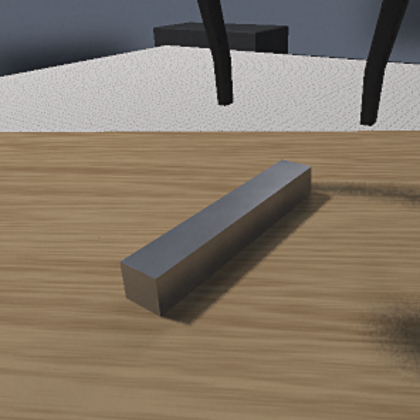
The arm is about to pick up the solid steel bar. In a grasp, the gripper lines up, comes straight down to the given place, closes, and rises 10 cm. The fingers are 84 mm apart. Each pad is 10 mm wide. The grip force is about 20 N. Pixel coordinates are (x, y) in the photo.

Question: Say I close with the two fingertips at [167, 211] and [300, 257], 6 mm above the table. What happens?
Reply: It's held firmly, and lifts cleanly.
